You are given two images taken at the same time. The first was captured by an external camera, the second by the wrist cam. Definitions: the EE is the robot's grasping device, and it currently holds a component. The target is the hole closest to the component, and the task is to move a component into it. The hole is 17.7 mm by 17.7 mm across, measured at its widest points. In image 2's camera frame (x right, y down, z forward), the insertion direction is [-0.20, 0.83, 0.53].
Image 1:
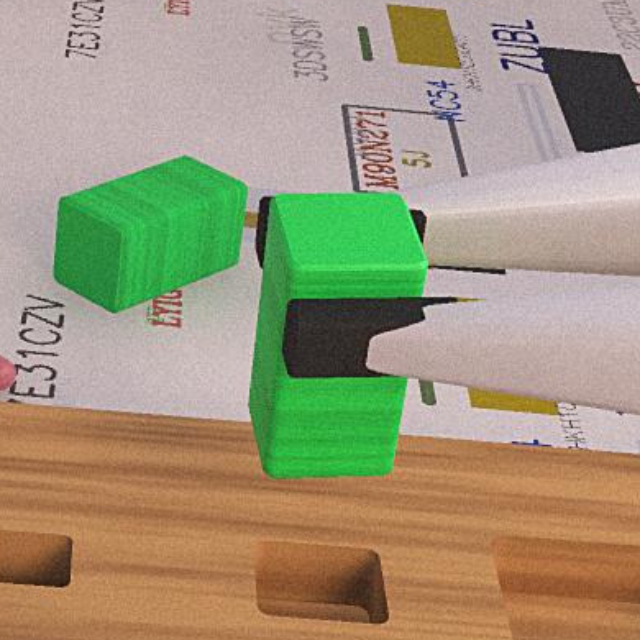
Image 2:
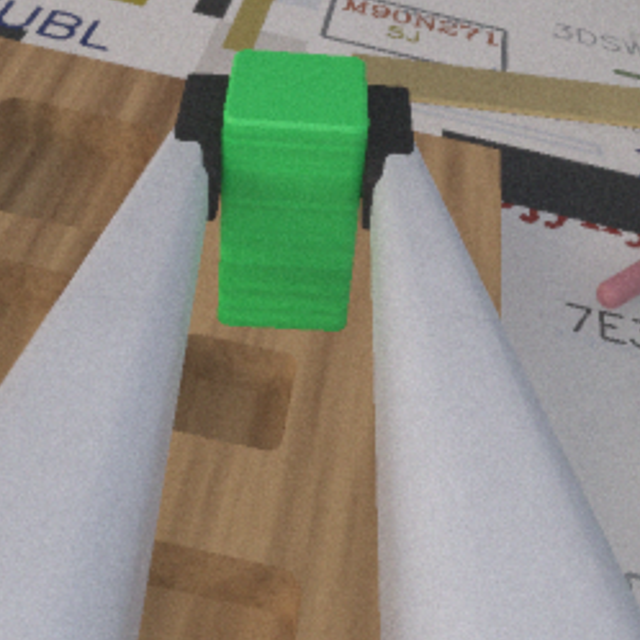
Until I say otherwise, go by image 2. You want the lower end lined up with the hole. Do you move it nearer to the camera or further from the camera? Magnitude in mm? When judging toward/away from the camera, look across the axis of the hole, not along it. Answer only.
nearer, 2.6 mm
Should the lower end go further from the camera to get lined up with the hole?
no
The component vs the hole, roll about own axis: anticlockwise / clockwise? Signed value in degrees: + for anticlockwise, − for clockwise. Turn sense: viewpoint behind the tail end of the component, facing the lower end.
+7
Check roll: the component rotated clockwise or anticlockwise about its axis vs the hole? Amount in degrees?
anticlockwise, 7 degrees
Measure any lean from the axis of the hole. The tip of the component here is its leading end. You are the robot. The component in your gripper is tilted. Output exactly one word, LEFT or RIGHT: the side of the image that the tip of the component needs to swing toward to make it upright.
LEFT
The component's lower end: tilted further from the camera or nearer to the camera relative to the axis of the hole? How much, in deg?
nearer, 2 degrees
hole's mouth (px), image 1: (319, 581)
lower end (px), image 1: (318, 439)
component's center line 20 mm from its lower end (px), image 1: (336, 314)
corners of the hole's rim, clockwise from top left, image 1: (252, 539), (378, 549), (390, 625), (257, 614)
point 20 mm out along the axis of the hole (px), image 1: (341, 456)
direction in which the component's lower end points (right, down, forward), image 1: [-0.04, 0.76, 0.65]
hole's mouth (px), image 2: (230, 389)
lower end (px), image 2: (284, 286)
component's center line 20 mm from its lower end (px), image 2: (292, 169)
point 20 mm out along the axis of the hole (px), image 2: (249, 292)
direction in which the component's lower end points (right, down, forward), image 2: [-0.09, 0.86, 0.50]
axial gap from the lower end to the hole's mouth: 19.7 mm
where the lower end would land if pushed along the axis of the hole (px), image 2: (263, 381)
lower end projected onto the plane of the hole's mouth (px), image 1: (298, 561)
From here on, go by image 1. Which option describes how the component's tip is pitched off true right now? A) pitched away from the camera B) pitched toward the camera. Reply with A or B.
A
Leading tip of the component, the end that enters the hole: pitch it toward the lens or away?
Toward the lens
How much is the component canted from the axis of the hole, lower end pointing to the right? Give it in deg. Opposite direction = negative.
+1
